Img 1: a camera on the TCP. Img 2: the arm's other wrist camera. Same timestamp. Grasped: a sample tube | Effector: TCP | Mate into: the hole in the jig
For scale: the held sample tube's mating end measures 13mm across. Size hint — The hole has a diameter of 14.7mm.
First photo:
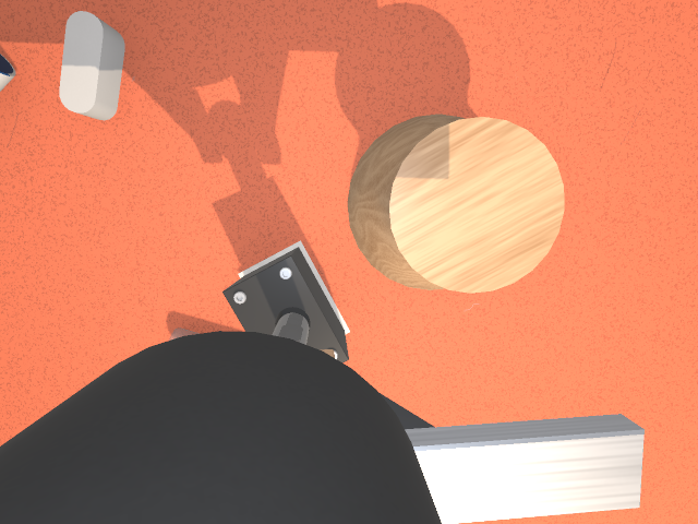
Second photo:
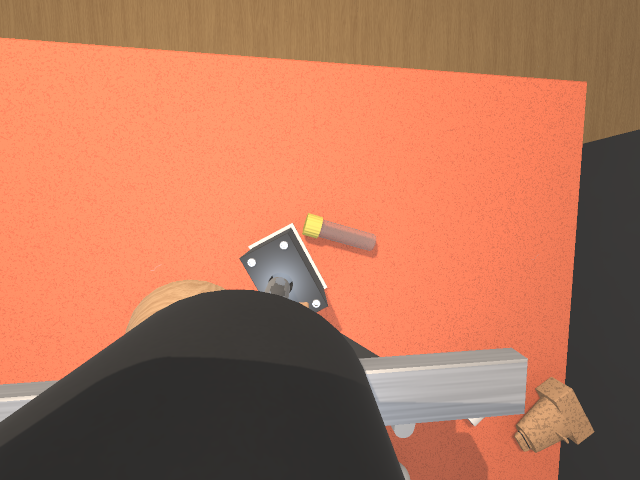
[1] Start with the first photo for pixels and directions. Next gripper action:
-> It's lined up and straight, so guide it straight in.
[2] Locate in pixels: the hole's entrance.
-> (292, 324)
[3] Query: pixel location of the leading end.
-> (293, 327)
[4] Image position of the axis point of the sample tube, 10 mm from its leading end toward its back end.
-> (290, 335)
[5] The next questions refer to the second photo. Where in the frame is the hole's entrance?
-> (280, 284)
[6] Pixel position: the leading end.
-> (278, 287)
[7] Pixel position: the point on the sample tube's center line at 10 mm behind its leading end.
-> (277, 292)
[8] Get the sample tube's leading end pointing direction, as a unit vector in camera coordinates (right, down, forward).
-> [-0.07, -0.12, 0.99]
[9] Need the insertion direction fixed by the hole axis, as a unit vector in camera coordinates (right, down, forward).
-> [-0.06, -0.12, 0.99]
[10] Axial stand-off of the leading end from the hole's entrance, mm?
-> 5 mm
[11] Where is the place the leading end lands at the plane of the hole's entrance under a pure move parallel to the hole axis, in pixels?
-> (279, 284)
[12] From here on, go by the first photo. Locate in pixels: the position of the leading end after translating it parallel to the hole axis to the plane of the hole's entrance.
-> (294, 324)
